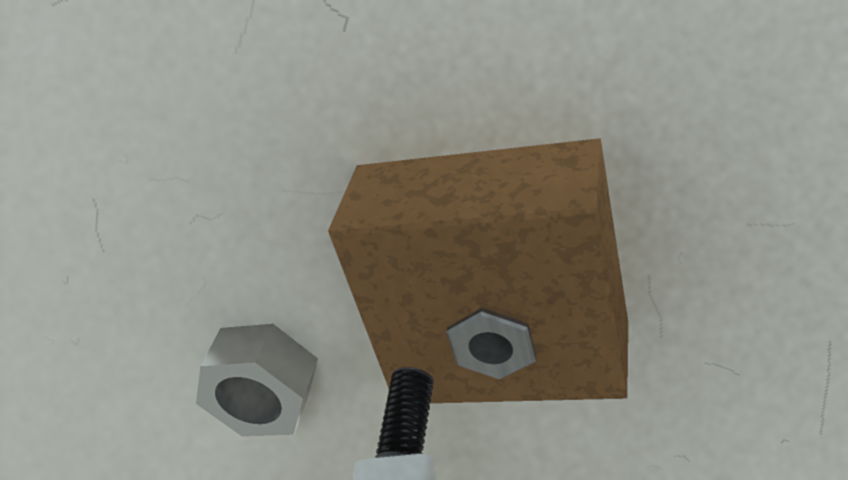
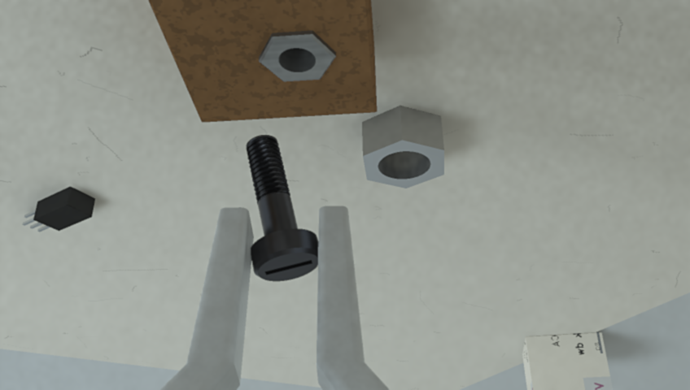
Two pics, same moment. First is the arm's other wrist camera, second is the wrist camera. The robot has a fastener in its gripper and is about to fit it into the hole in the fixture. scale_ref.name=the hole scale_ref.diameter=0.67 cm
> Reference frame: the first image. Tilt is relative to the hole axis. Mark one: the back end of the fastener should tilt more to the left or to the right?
left
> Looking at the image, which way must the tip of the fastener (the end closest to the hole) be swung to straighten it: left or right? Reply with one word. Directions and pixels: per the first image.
right
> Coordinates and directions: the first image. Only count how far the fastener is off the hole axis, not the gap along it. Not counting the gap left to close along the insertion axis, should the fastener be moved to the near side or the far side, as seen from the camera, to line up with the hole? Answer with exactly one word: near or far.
far
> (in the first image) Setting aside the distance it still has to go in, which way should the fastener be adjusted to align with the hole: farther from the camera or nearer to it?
Farther
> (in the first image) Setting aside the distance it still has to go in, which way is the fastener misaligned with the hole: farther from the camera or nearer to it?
Nearer
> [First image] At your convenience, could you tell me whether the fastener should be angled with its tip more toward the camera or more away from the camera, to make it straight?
Away
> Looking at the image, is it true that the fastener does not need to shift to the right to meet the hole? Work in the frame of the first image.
No
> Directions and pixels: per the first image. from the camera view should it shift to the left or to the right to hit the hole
to the right
